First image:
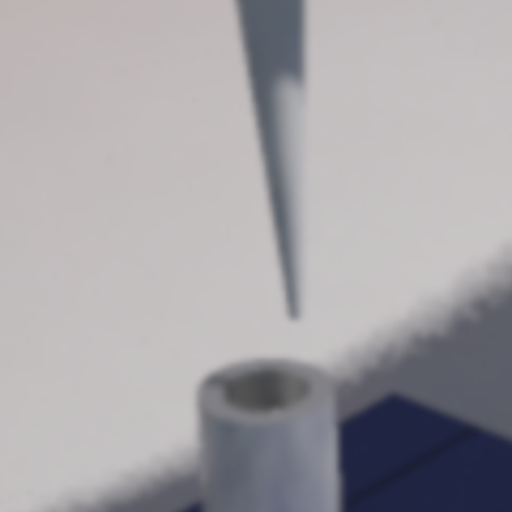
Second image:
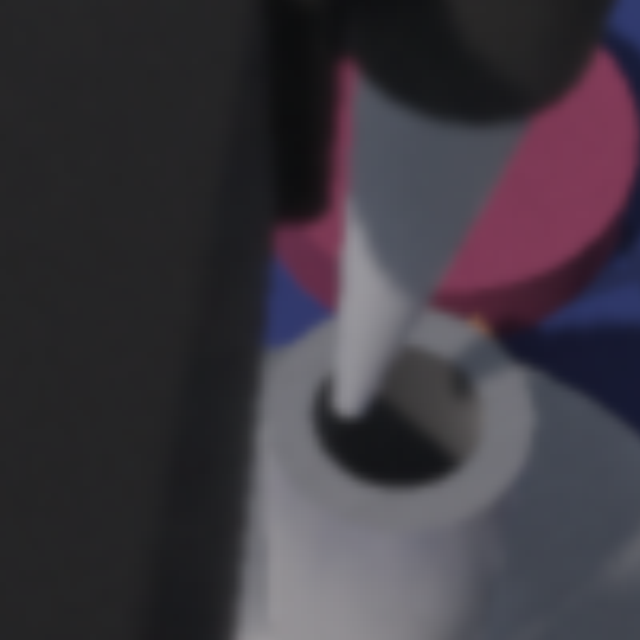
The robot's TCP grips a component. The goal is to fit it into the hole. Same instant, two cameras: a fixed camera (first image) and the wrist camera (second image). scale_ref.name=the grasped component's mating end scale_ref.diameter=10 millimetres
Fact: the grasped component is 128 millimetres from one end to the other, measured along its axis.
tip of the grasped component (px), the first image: [297, 317]
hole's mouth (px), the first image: [265, 390]
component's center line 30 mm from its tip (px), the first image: [278, 93]
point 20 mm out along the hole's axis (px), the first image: [258, 249]
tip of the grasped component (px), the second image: [350, 403]
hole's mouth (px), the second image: [398, 416]
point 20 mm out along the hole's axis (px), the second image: [409, 303]
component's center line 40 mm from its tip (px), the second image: [435, 124]
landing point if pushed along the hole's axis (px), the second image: [347, 460]
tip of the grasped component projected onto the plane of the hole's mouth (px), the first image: [300, 394]
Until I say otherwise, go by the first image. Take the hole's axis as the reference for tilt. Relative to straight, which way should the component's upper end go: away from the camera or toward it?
Its upper end should go toward the camera.
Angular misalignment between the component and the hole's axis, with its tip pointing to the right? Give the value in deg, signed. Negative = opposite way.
+2
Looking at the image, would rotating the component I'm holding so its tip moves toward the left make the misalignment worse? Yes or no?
No
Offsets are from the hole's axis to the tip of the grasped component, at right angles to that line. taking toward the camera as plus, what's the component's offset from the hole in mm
+1.7 mm
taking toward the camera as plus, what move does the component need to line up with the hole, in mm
-1.7 mm
